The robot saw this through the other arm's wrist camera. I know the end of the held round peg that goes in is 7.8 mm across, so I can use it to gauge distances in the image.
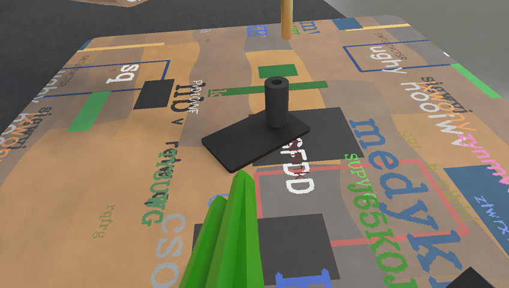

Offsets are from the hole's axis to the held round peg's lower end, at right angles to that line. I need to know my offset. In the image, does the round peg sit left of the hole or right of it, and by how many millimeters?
Right of it, 7 mm
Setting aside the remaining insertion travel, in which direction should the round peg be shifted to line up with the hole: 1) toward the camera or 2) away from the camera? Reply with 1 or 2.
1
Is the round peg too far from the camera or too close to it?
Too far from the camera, by 8 mm.
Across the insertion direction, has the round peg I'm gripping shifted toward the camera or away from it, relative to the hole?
It has shifted away from the camera.
